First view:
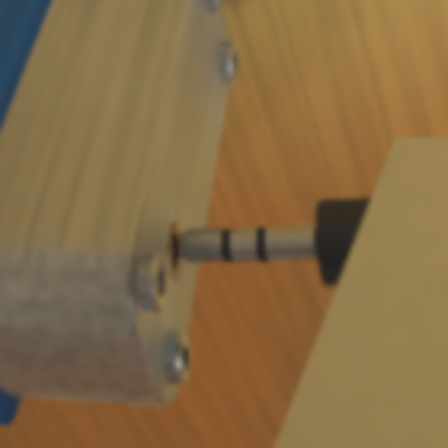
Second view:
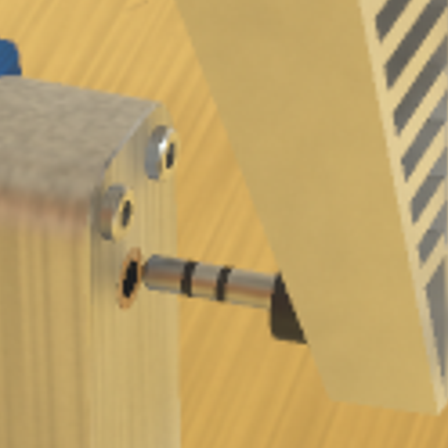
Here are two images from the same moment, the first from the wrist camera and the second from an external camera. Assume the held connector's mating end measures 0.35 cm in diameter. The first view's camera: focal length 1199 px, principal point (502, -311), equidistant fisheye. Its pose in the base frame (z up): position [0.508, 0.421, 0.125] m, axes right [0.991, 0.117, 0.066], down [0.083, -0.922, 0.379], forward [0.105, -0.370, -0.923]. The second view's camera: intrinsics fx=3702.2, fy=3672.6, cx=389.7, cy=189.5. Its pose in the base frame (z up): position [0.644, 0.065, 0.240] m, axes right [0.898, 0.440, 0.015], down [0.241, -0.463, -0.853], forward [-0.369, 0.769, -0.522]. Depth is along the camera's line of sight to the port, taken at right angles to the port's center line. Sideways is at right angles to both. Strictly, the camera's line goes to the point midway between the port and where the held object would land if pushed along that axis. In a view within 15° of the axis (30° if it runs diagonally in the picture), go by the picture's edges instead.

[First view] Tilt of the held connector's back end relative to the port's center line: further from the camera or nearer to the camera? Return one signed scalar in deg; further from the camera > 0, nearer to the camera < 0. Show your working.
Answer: If it were straight, the held connector would be seen about 77° from end-on
It's seen about 76° from end-on
Its back end leans 77 - 76 = 1° nearer to the camera, so its tip points further from the camera
Final answer: -1
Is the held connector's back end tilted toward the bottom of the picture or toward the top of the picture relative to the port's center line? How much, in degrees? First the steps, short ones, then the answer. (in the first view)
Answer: Tip at (183, 246)
10 mm back along its center line: (281, 244)
If it were straight, that would be at (282, 247)
The difference has a component of 2.7 px toward the top of the picture
At about 9.88 px/mm, that's 2.7 / 9.88 = 0.3 mm
Its back end leans asin(0.3 / 10) = 2° that way, so its tip points toward the bottom of the picture
Final answer: up, 2 degrees
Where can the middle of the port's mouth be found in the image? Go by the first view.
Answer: (174, 250)
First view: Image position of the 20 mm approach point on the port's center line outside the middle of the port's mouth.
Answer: (373, 250)
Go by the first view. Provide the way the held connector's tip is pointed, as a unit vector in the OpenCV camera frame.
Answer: [-1.00, 0.08, -0.04]
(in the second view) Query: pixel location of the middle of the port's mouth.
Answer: (129, 278)
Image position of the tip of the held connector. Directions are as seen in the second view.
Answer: (145, 270)
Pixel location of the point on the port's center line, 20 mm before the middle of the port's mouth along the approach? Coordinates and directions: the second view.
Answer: (324, 316)
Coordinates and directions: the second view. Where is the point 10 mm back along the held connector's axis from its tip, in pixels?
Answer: (244, 287)
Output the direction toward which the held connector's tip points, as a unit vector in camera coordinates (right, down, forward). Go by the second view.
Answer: [-0.96, -0.16, 0.23]
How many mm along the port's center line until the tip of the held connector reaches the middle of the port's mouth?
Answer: 1.2 mm
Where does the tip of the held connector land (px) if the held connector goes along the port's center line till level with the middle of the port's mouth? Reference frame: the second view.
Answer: (134, 268)
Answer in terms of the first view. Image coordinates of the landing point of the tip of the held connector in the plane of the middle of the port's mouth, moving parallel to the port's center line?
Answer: (171, 245)
